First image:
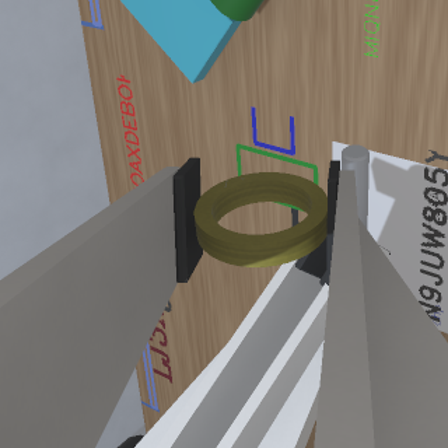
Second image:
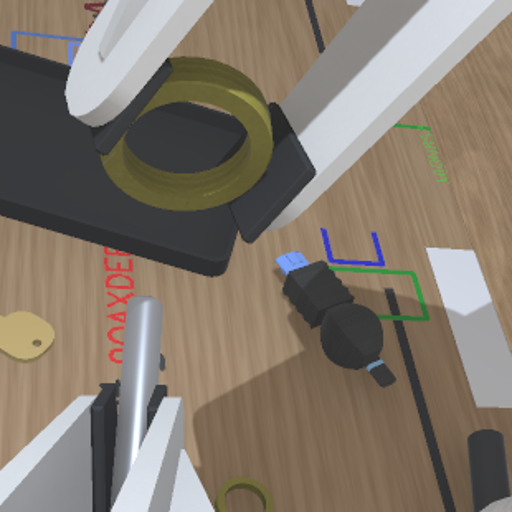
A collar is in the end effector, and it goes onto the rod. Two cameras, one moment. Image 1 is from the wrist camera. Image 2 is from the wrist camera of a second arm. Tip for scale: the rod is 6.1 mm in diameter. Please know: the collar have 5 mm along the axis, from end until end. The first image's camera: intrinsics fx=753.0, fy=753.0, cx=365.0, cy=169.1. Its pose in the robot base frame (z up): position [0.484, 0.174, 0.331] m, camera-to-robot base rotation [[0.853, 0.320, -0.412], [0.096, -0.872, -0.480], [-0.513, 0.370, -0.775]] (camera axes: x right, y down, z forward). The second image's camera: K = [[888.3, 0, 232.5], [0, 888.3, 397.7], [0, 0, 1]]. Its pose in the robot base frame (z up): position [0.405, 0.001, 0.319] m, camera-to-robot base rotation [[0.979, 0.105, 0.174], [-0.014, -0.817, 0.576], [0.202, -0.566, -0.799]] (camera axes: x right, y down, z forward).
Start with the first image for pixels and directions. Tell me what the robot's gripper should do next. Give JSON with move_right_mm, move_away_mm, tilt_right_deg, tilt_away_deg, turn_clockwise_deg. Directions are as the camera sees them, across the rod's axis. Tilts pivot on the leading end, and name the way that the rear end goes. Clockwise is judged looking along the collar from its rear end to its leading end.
{"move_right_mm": 18.4, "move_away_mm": 28.4, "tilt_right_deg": 1, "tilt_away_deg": -6, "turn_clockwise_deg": 0}
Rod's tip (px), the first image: (355, 151)
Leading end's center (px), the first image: (263, 228)
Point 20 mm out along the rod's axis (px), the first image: (356, 68)
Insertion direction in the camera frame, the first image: [-0.02, 0.81, 0.59]
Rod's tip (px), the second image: (145, 303)
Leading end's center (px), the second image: (187, 152)
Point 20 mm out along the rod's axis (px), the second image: (152, 208)
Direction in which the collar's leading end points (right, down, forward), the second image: [0.07, 0.86, -0.50]
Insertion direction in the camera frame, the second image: [-0.02, 0.89, -0.45]
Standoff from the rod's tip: 0.0033 m
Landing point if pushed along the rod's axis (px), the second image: (186, 171)
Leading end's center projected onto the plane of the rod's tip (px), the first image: (264, 242)
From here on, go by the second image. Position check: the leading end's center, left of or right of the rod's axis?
Right
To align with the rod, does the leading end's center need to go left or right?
Left
